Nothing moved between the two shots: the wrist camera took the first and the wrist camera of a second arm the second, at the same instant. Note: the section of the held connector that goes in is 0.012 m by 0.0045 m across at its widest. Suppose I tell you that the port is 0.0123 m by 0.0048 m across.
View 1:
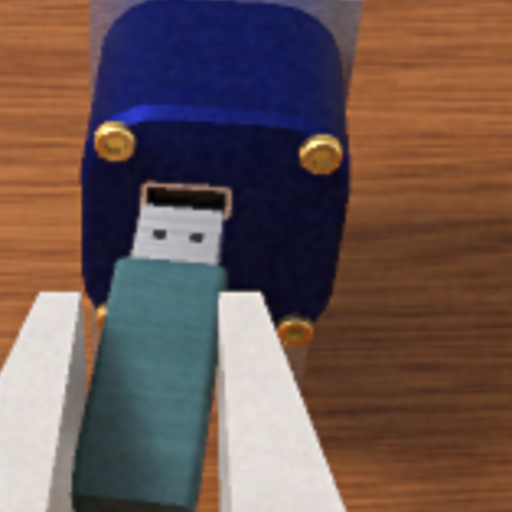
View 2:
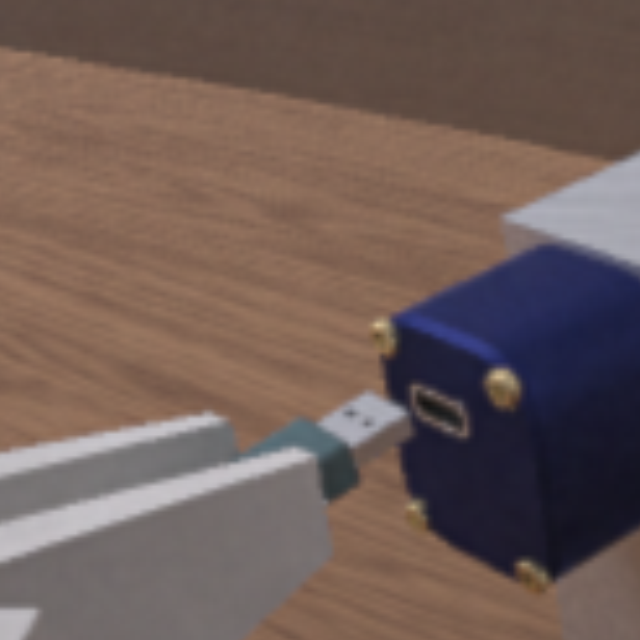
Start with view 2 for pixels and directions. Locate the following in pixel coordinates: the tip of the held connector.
[391, 412]
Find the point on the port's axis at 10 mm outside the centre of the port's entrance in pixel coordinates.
[392, 436]
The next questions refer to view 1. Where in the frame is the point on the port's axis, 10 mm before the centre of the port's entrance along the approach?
[183, 243]
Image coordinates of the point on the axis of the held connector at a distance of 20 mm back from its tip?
[164, 324]
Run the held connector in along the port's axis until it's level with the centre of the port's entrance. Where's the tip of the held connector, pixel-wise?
[185, 180]
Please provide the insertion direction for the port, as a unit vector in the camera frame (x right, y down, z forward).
[0.05, -0.69, 0.73]
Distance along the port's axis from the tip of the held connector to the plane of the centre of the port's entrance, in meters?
0.0091 m
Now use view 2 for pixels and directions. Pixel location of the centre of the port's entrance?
[439, 410]
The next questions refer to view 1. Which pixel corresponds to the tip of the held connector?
[183, 218]
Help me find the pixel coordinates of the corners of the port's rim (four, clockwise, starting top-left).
[146, 186], [227, 191], [224, 216], [145, 211]
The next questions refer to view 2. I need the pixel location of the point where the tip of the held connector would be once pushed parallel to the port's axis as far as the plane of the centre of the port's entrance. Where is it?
[434, 389]
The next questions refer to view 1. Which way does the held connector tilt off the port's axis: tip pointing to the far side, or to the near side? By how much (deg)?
7° to the near side
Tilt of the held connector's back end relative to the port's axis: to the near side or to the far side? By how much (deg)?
7° to the far side
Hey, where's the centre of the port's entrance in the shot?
[186, 201]
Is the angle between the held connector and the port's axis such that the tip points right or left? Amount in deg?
4° right
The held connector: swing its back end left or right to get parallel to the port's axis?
right
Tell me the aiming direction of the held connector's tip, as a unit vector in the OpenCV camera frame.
[0.13, -0.76, 0.63]
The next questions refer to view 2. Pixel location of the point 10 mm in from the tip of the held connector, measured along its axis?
[342, 442]
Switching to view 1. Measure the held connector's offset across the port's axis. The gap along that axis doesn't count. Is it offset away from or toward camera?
Toward
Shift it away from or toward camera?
Away
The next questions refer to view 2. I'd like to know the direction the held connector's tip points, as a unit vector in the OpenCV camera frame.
[0.76, -0.54, 0.37]
